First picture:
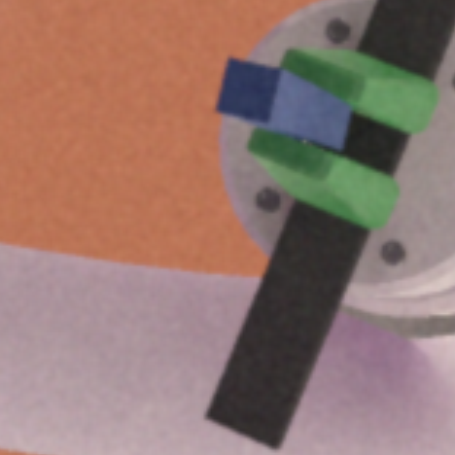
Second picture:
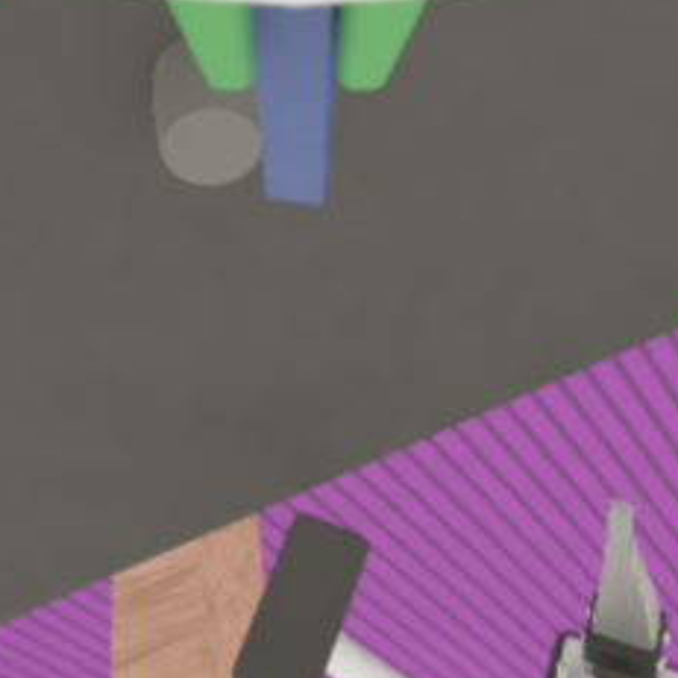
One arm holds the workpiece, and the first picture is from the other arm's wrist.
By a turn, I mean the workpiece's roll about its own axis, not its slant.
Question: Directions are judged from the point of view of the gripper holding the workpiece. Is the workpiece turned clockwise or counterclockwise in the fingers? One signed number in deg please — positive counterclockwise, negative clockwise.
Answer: -9

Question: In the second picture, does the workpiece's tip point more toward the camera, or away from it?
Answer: Away

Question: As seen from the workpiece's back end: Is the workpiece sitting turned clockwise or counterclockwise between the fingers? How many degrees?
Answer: 9 degrees clockwise

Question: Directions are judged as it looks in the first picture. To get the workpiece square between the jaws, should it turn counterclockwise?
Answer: No
